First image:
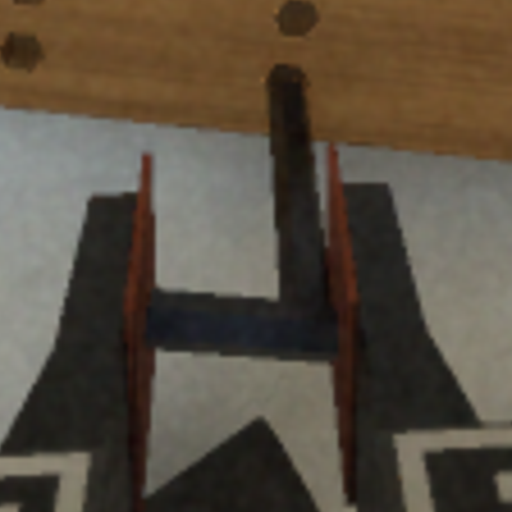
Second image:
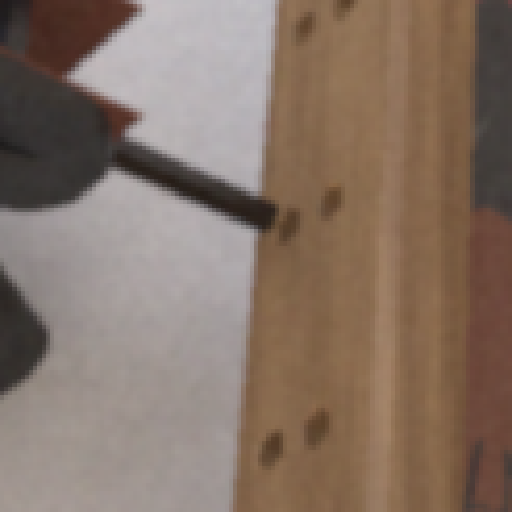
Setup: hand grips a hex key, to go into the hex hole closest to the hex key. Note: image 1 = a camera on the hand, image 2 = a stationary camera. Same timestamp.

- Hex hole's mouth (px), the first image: (285, 83)
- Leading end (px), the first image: (287, 96)
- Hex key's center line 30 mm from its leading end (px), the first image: (303, 273)
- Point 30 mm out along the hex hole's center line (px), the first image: (300, 252)
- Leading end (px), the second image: (269, 219)
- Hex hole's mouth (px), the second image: (286, 226)
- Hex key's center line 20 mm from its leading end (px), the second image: (130, 157)
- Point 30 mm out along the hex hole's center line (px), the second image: (76, 132)
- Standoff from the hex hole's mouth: 2.7 mm
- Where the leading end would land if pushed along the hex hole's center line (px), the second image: (286, 226)
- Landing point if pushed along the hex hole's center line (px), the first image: (286, 84)
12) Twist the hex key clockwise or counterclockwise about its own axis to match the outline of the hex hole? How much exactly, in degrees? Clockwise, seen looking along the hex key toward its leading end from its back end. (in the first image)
Can't tell exactly from this view: probably between 17 deg clockwise and 13 deg counterclockwise. A closer look or another angle would help.
